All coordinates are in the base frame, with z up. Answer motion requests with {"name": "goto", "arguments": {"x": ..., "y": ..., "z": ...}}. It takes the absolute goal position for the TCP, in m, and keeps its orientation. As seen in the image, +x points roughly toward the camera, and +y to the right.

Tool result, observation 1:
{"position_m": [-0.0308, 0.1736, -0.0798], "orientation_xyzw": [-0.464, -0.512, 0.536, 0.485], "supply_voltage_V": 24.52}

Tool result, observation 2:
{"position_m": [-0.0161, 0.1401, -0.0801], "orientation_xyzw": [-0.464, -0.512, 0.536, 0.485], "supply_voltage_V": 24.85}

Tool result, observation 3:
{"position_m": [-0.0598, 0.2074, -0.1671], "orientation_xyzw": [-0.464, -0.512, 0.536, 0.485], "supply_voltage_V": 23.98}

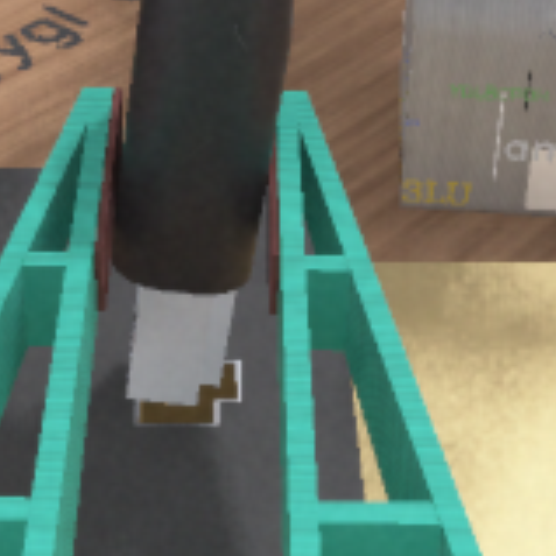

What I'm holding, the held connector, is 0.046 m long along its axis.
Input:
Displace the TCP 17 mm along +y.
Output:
{"name": "goto", "arguments": {"x": -0.0598, "y": 0.2244, "z": -0.1671}}
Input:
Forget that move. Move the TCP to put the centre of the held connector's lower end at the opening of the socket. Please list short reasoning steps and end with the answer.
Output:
Now at [-0.0598, 0.2074, -0.1671]
Move by [-0.0016, 0.0012, -0.0032]
x: -0.0598 - 0.0016 = -0.0614
y: 0.2074 + 0.0012 = 0.2086
z: -0.1671 - 0.0032 = -0.1703
Final answer: {"name": "goto", "arguments": {"x": -0.0614, "y": 0.2086, "z": -0.1703}}
